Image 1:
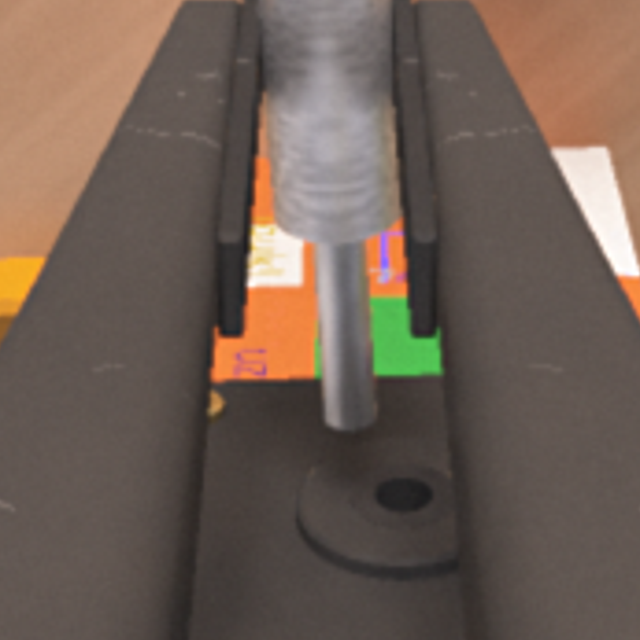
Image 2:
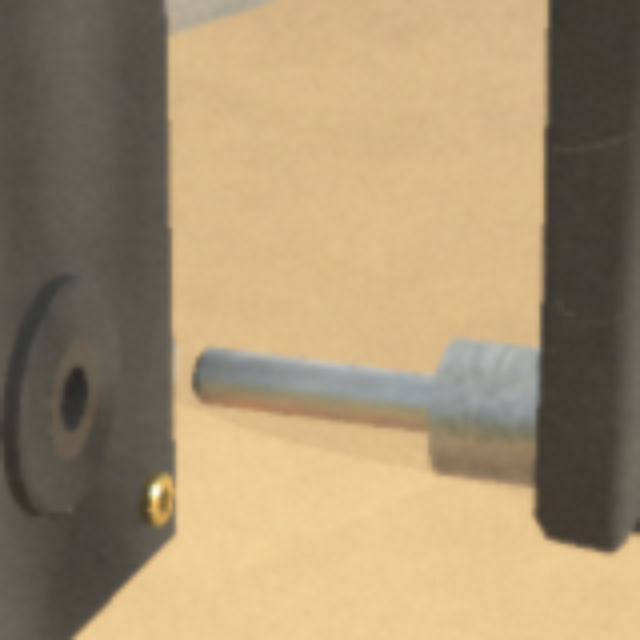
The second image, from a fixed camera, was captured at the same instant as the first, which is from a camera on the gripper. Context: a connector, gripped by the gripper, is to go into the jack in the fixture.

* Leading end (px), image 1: [350, 421]
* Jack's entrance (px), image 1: [403, 495]
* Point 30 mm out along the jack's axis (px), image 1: [395, 150]
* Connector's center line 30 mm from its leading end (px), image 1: [327, 62]
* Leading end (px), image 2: [199, 374]
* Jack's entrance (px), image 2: [73, 399]
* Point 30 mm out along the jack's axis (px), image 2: [486, 458]
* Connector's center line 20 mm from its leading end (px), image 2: [477, 410]
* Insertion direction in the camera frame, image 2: [-0.91, -0.18, 0.38]
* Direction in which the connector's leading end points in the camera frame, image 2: [-0.92, -0.17, 0.36]
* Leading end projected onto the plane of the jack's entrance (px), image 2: [95, 360]
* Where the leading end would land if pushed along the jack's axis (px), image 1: [353, 507]
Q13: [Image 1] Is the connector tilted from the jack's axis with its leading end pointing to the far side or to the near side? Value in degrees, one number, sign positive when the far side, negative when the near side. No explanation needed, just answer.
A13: 0
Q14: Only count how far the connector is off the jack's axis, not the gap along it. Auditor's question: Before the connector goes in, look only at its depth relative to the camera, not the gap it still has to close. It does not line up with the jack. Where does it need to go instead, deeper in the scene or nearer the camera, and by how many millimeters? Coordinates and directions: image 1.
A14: Deeper in the scene, 1.4 mm
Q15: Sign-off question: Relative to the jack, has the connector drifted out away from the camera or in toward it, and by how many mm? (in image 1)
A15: In toward the camera, 1.4 mm
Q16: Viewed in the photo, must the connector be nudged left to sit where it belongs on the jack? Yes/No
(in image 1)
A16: No
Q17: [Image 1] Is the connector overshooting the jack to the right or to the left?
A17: left
